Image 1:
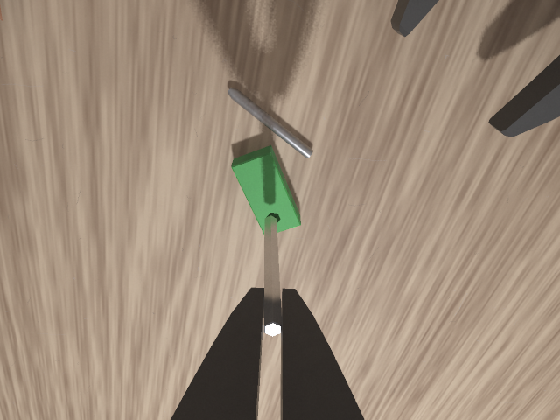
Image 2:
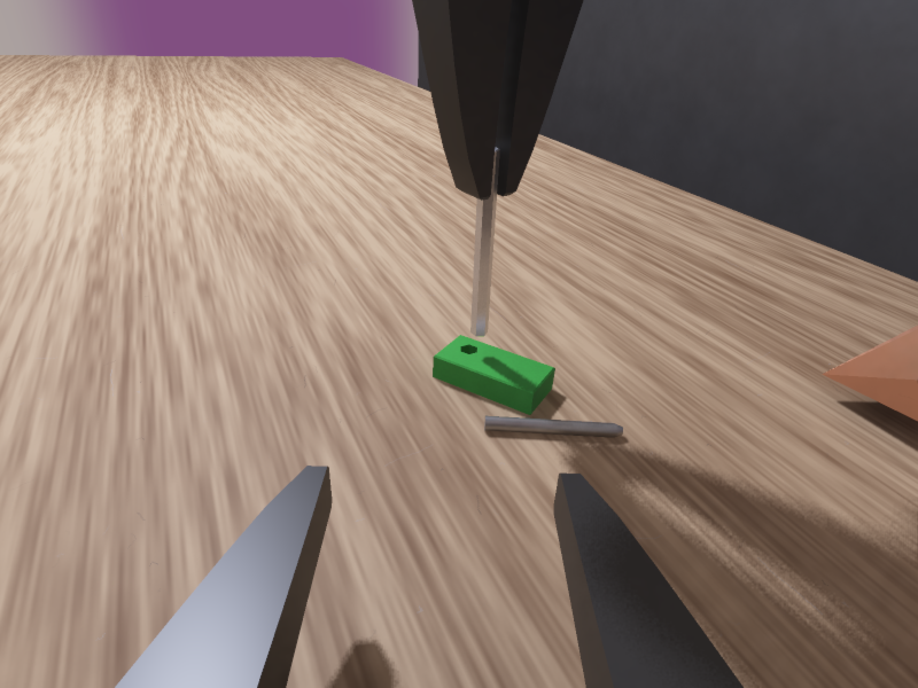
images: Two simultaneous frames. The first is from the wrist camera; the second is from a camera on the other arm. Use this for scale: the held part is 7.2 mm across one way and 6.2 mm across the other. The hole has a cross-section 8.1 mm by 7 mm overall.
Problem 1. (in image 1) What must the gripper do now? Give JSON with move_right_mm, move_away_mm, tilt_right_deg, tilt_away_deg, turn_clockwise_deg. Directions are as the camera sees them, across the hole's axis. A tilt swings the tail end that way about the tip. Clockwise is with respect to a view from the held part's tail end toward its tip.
{"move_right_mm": 1.4, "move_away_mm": 4.1, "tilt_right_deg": -2, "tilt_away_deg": 1, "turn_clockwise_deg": -23}
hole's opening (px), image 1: (273, 218)
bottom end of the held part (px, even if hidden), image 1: (270, 221)
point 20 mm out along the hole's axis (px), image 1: (272, 238)
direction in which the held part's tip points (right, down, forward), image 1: [-0.03, -0.48, 0.88]
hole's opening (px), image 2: (469, 349)
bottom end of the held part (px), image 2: (479, 332)
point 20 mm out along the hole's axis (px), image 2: (471, 307)
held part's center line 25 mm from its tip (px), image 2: (482, 278)
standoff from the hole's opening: 9.8 mm
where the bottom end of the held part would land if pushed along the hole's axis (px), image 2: (477, 352)
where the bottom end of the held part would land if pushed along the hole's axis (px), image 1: (271, 211)
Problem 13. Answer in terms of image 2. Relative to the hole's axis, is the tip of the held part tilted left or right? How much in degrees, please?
1° right
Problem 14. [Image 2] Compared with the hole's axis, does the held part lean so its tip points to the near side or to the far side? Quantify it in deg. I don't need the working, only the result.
2° to the far side
